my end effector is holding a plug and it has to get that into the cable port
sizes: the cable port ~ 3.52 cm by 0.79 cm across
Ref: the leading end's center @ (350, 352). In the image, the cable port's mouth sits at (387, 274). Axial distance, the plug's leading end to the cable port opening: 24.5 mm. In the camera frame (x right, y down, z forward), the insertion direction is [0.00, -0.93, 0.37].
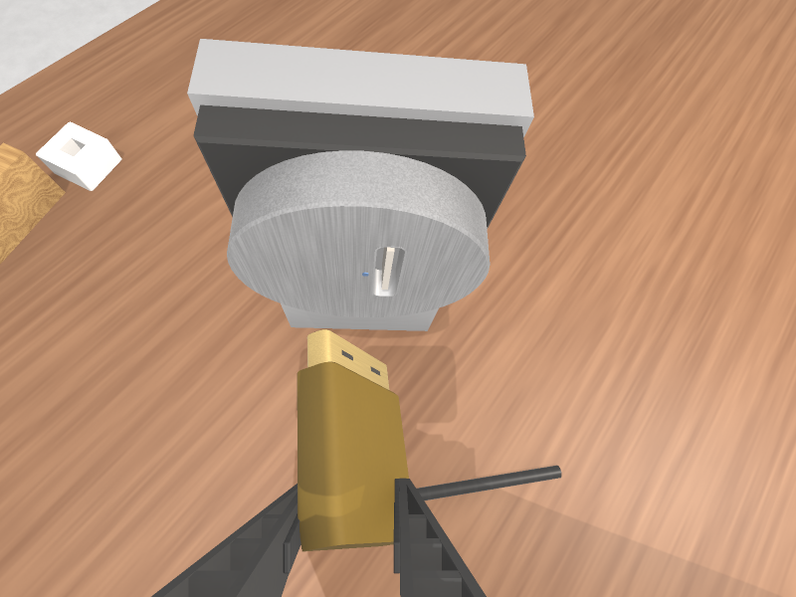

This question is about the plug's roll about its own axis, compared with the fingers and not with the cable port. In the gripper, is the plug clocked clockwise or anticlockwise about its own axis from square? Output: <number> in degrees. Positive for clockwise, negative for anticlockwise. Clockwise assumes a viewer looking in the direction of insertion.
-27

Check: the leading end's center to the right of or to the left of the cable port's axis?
left

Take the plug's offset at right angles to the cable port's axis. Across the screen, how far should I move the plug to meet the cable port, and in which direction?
10 mm to the right

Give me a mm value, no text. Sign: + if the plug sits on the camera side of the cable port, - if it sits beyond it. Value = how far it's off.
-2

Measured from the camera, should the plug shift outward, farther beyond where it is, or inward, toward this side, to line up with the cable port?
Inward

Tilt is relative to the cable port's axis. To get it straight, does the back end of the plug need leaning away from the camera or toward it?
Away from the camera

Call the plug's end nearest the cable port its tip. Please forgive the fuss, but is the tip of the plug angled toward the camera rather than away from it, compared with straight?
No

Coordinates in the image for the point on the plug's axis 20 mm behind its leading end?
(355, 420)

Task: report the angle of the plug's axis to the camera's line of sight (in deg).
65

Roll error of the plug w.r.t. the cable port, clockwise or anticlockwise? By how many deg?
32 deg anticlockwise

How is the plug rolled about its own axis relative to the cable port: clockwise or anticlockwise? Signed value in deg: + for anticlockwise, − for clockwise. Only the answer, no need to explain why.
32
